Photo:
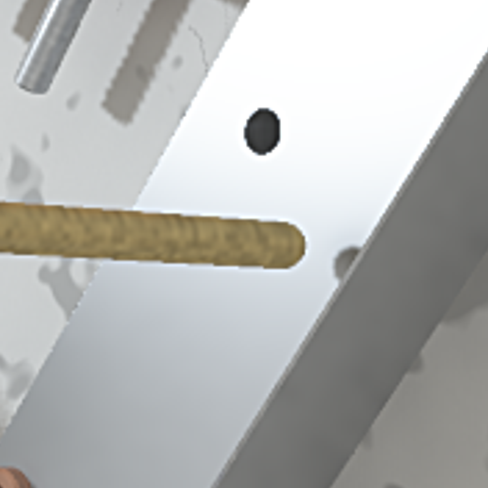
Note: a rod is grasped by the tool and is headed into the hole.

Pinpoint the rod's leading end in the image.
(301, 246)
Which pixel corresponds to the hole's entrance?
(262, 131)
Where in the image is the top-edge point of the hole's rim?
(265, 107)
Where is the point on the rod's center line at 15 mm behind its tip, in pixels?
(156, 237)
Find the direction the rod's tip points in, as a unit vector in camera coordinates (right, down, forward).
[0.89, 0.10, 0.45]
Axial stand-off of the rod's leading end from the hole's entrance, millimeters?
4 mm
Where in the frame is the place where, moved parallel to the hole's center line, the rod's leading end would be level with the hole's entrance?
(325, 248)
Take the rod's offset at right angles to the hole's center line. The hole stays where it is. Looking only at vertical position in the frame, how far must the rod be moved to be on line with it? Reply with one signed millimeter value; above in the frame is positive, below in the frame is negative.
+10 mm
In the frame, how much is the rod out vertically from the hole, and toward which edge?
10 mm, toward the bottom edge
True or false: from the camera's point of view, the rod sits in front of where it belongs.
True
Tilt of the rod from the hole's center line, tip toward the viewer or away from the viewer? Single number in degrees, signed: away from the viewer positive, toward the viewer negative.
-17
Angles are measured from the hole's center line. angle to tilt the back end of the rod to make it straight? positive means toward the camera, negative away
+17°
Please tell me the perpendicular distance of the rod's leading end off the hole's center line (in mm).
13
